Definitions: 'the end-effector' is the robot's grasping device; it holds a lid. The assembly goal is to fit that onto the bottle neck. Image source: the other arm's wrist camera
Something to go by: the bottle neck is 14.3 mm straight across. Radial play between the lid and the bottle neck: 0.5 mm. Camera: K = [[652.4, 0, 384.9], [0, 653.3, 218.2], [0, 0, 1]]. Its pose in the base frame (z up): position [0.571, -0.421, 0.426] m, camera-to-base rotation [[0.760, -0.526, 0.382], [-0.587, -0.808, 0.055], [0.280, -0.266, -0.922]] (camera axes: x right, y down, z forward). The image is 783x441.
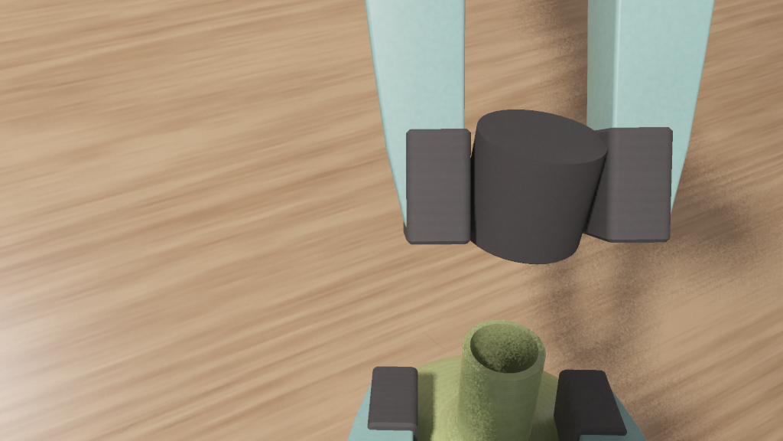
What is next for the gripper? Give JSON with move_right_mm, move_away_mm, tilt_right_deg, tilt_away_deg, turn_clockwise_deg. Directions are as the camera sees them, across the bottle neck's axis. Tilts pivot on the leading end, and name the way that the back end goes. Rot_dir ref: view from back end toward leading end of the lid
{"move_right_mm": 0.3, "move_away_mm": 0.0, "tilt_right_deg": -5, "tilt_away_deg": -5, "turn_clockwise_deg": 0}

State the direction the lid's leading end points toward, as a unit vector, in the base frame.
[-0.32, -0.60, -0.73]

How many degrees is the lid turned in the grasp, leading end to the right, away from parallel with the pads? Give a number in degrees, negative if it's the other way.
-6

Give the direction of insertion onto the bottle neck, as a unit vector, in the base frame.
[-0.21, -0.63, -0.74]

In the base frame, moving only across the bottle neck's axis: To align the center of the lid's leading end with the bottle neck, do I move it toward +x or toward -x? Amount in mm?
+x, 0.2 mm

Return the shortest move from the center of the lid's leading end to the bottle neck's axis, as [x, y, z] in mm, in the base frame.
[0.2, -0.2, 0.1]

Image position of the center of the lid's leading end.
(518, 230)

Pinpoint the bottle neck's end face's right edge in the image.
(546, 354)

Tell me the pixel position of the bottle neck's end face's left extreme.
(463, 340)

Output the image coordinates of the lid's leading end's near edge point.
(514, 262)

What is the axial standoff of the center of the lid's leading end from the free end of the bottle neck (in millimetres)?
24.7 mm

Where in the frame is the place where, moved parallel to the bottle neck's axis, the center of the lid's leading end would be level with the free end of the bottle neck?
(502, 347)

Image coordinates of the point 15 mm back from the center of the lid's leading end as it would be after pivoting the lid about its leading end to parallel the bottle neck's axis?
(530, 142)
